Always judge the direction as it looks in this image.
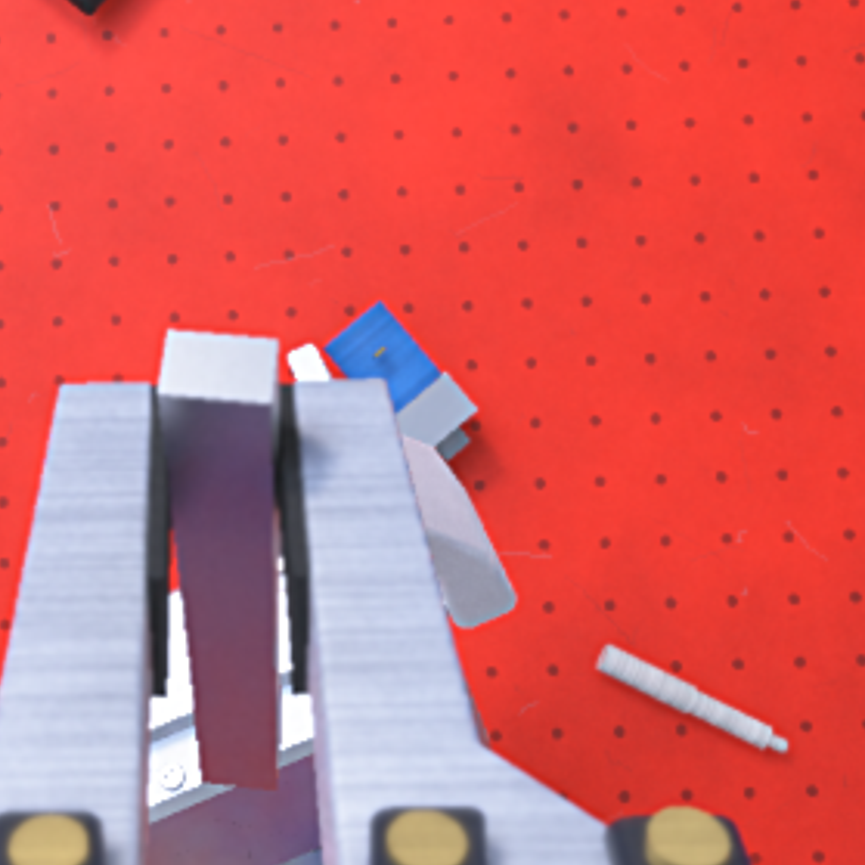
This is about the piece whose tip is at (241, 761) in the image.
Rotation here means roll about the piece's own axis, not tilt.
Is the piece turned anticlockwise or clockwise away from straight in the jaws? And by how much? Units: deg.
8 degrees clockwise

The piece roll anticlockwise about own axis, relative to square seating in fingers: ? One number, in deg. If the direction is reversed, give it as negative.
-8

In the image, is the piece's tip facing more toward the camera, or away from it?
Away
